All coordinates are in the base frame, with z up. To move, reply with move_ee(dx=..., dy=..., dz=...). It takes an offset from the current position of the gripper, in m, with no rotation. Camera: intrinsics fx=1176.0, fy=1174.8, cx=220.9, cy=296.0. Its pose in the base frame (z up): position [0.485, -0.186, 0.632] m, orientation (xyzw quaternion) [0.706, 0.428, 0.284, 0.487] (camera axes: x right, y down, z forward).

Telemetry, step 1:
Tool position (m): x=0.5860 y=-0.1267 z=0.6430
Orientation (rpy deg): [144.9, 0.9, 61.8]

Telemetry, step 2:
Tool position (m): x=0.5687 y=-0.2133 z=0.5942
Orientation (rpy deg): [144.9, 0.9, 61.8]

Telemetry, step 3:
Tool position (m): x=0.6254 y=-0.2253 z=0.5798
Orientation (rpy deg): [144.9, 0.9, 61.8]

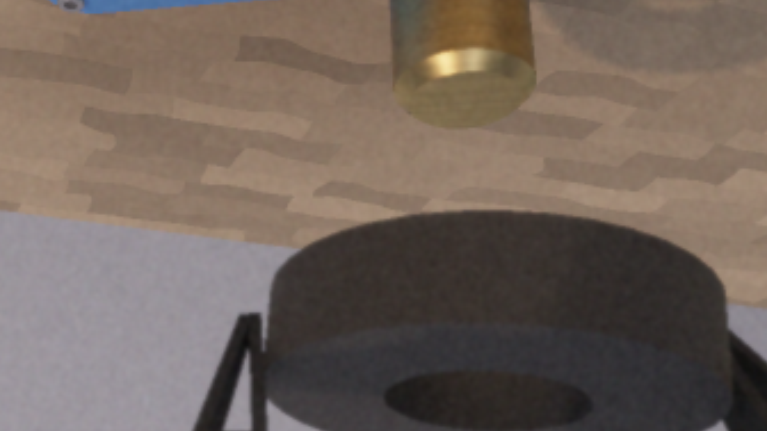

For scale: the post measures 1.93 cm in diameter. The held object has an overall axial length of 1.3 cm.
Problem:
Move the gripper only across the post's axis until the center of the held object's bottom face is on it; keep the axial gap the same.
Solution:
move_ee(dx=0.0034, dy=-0.0022, dz=0.0000)
